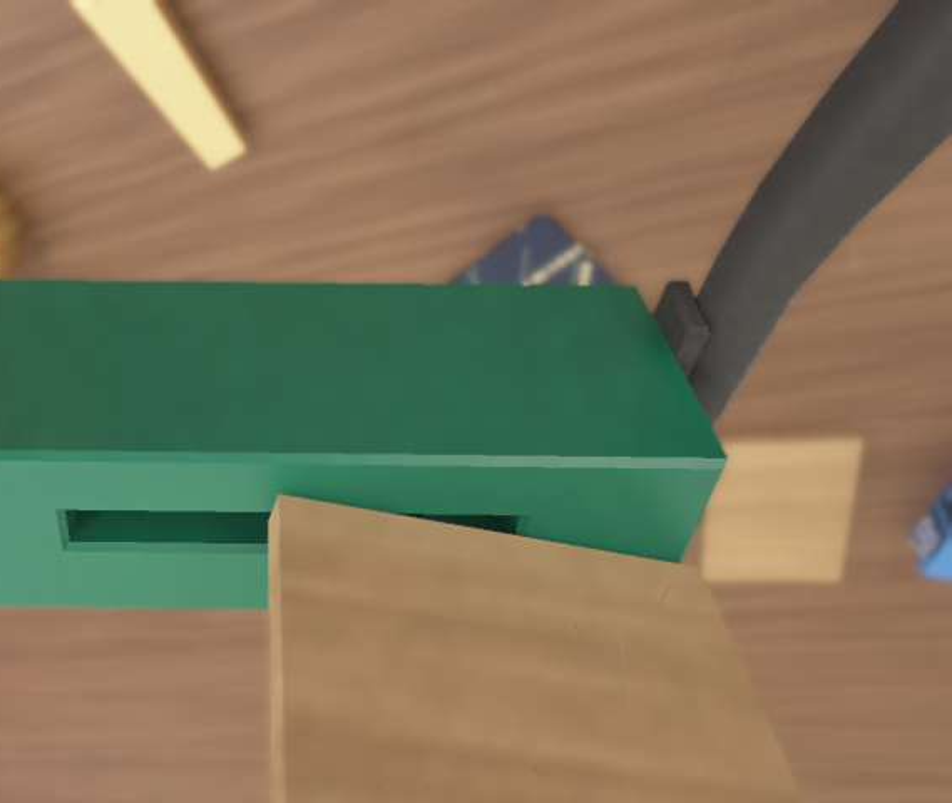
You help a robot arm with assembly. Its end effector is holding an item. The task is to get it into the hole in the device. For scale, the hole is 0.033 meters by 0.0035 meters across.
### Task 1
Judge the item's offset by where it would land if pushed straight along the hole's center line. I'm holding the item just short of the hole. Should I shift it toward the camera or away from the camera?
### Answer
I should shift it toward the camera.

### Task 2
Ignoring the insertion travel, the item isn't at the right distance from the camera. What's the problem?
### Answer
It's too far from the camera.

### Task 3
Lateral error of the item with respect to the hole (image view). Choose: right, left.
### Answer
Right

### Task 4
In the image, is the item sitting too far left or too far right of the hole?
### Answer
Right

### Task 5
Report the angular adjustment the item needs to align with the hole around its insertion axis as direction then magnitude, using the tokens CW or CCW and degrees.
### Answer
CCW 13

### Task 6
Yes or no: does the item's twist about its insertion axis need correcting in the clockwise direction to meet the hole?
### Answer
No
